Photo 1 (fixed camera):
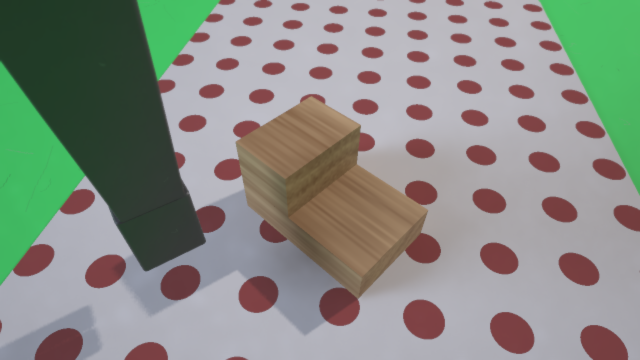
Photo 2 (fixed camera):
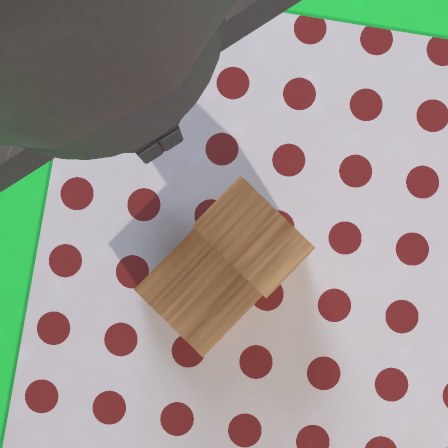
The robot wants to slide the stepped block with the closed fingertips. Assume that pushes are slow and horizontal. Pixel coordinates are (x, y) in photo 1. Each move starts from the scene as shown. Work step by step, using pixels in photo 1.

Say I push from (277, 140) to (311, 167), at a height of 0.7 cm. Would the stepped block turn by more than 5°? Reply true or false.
Center of mass: (320, 188)
Looking along the push, its line passes 1.2 cm left of the center of mass.
Pushing on the left turns it clockwise.
Answer: true

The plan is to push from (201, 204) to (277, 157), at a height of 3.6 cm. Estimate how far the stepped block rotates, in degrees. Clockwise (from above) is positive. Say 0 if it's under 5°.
Center of mass: (320, 188)
Looking along the push, its line passes 1.3 cm left of the center of mass.
Pushing on the left turns it clockwise.
Answer: 18

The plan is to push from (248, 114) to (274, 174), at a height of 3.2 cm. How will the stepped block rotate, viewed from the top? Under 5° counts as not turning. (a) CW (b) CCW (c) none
Center of mass: (320, 188)
Looking along the push, its line passes 2.0 cm right of the center of mass.
Pushing on the right turns it counterclockwise.
Answer: b

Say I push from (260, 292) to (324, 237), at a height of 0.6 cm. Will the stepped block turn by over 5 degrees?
Center of mass: (320, 188)
Looking along the push, its line passes 1.5 cm right of the center of mass.
Pushing on the right turns it counterclockwise.
Answer: Yes.

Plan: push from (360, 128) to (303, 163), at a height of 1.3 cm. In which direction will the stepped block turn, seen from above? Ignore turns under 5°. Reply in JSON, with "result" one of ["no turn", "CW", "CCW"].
Center of mass: (320, 188)
Looking along the push, its line passes 2.0 cm right of the center of mass.
Pushing on the right turns it counterclockwise.
Answer: {"result": "CCW"}

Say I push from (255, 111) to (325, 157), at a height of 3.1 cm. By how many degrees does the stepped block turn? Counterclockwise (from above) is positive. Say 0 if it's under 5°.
Center of mass: (320, 188)
Looking along the push, its line passes 0.5 cm left of the center of mass.
Pushing on the left turns it clockwise.
Answer: -13

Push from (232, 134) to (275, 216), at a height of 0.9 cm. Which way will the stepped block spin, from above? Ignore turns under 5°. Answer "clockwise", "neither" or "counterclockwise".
Center of mass: (320, 188)
Looking along the push, its line passes 2.3 cm right of the center of mass.
Pushing on the right turns it counterclockwise.
Answer: counterclockwise

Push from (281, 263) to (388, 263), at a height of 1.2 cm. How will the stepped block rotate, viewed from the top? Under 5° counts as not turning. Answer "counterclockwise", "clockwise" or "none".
Center of mass: (320, 188)
Looking along the push, its line passes 3.6 cm right of the center of mass.
Pushing on the right turns it counterclockwise.
Answer: counterclockwise
